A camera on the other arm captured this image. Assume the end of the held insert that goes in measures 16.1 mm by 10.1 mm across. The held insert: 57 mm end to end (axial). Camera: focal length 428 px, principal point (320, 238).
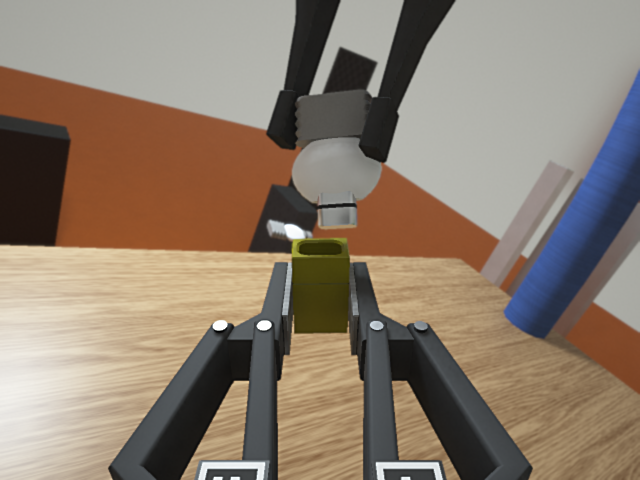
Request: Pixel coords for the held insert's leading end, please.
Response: (338, 227)

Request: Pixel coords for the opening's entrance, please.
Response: (320, 247)

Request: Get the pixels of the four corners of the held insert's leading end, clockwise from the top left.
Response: (317, 226), (355, 224), (357, 227), (322, 229)

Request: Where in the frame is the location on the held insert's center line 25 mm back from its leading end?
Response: (335, 168)

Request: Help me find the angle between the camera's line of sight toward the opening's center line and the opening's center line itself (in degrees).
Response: 63

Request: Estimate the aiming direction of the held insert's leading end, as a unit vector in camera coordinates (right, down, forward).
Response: [0.03, 0.99, -0.12]

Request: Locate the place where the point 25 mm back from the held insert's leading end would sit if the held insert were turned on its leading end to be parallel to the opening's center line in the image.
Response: (339, 168)

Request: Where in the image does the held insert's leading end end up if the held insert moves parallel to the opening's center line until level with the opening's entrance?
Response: (337, 242)

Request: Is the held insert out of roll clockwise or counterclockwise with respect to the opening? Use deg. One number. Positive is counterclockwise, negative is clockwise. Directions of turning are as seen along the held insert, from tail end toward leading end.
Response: -11

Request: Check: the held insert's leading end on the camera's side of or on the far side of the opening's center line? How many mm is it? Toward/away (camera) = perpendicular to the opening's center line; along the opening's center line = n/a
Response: 4 mm to the far side

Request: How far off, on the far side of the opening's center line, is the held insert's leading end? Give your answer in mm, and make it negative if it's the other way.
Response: 4

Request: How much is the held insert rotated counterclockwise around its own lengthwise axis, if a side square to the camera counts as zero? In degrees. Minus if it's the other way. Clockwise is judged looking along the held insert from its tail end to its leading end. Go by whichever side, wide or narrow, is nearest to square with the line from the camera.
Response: -8

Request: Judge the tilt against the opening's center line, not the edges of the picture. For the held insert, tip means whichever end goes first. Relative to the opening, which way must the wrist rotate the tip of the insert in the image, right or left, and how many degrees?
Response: Left, 3 degrees

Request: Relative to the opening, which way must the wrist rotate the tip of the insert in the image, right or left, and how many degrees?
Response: Left, 3 degrees

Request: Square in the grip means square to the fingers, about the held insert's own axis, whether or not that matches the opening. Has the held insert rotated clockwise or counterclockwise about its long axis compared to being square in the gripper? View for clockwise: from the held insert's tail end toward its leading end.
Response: Counterclockwise

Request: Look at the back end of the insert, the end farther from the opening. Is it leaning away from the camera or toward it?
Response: Away

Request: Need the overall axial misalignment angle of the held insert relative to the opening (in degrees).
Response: 33
